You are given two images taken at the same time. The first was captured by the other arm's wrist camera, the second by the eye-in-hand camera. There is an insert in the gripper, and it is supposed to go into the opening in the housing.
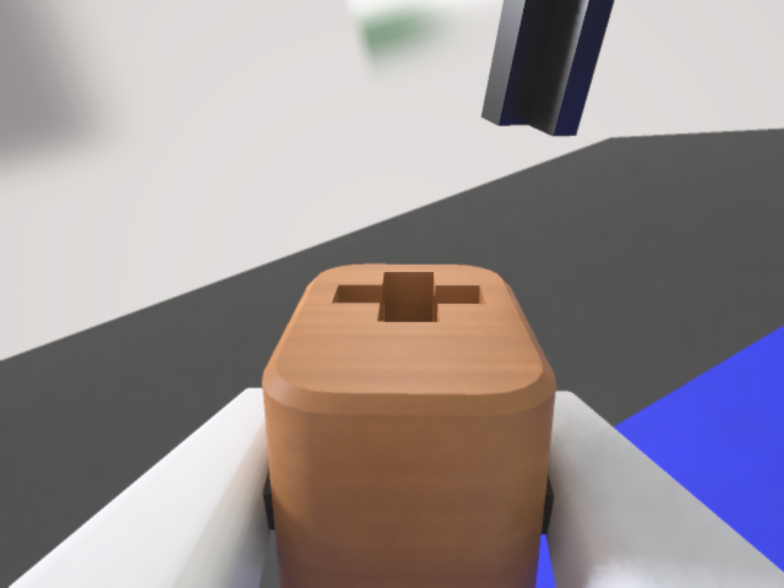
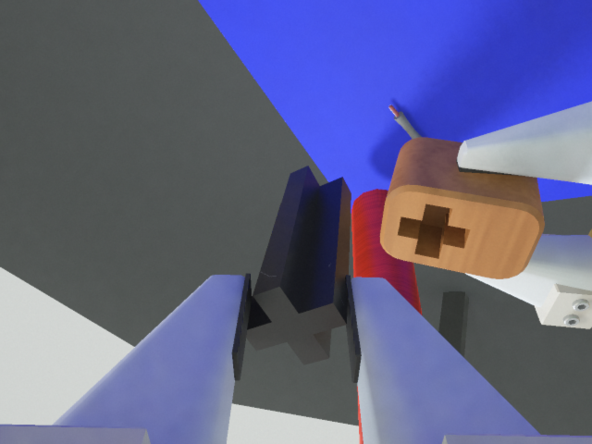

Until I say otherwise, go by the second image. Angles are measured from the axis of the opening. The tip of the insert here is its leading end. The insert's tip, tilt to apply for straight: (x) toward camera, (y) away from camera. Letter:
x
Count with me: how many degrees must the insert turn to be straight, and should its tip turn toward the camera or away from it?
8.6 degrees, toward the camera.
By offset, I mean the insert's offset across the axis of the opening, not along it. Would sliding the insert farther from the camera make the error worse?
No
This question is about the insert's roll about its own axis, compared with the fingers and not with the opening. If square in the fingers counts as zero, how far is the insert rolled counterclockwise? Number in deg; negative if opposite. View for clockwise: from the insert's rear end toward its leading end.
29.3
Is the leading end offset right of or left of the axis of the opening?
left
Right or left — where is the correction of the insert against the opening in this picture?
Right
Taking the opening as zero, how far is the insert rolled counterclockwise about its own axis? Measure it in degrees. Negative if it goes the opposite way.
29.7
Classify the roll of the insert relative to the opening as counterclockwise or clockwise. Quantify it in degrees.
counterclockwise, 29.7°
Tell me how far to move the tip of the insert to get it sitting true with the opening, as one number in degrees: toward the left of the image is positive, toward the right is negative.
-10.1°
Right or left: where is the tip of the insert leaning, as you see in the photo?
left
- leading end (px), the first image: (530, 121)
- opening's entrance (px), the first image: (408, 293)
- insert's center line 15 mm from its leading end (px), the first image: (552, 29)
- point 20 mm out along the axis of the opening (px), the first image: (409, 146)
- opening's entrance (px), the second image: (432, 232)
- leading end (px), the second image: (315, 197)
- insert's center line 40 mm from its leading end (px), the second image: (297, 303)
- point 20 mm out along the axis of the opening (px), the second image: (426, 278)
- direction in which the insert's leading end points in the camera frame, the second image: [0.12, -0.53, 0.84]
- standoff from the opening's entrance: 21.4 mm
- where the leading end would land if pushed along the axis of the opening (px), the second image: (335, 156)
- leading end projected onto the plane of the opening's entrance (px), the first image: (521, 238)
